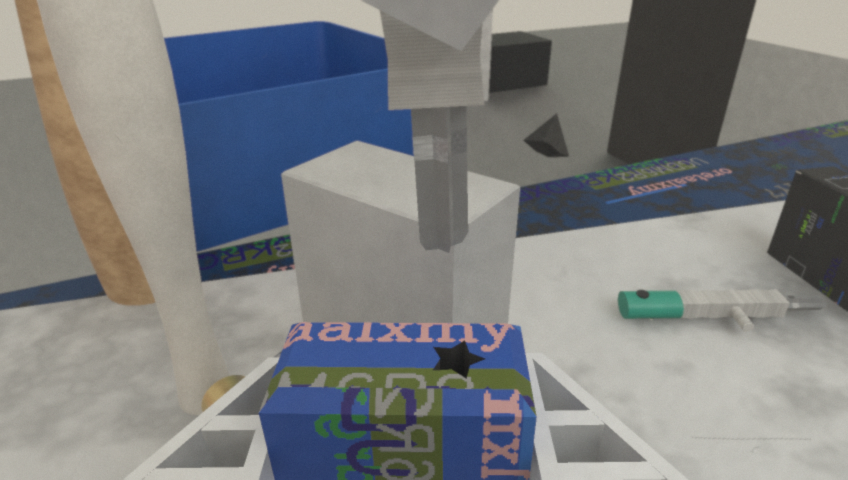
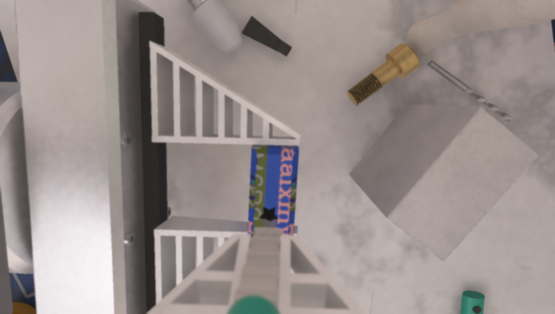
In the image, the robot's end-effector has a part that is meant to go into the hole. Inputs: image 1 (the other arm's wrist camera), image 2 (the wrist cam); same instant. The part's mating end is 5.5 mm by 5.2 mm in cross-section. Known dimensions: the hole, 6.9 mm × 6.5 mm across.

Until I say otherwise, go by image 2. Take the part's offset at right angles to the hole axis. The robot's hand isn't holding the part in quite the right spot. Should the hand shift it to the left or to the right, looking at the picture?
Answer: It should shift it to the left.
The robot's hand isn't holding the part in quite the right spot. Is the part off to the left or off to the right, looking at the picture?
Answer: It's off to the right.
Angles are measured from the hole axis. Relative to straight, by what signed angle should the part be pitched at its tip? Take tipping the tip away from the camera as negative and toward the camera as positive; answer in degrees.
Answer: +2.0°
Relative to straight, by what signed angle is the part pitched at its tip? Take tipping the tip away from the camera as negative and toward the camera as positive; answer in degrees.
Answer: -2.0°
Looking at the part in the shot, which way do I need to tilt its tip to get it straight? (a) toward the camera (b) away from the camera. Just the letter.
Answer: a
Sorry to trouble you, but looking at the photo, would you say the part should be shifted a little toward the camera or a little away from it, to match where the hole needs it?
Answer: away
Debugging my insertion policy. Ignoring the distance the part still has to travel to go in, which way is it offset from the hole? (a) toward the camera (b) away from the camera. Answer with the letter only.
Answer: a
